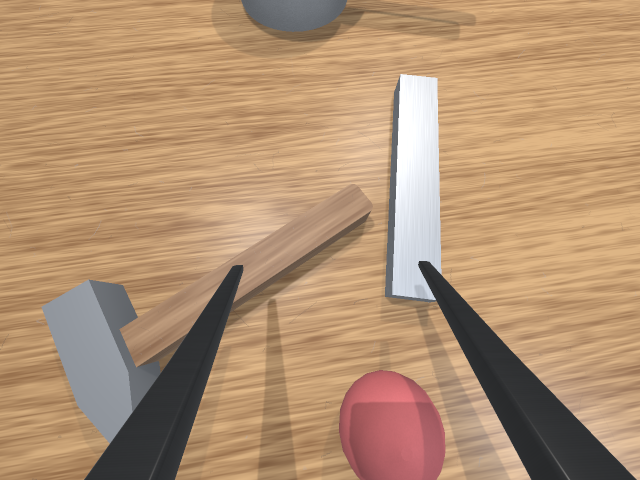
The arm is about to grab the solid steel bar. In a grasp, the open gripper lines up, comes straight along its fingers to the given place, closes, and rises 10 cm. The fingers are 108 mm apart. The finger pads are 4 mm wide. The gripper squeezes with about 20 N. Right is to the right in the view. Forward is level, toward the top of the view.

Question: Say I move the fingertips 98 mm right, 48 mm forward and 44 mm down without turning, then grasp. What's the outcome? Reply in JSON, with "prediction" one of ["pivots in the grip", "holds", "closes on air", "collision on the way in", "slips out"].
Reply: {"prediction": "pivots in the grip"}

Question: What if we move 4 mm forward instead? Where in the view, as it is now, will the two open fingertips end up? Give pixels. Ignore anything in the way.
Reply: (243, 260) and (417, 256)

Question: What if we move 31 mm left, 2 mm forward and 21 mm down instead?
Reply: (207, 270) and (363, 266)

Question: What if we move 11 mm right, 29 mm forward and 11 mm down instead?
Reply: (267, 228) and (423, 225)

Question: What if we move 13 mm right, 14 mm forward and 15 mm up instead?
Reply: (261, 237) and (448, 233)
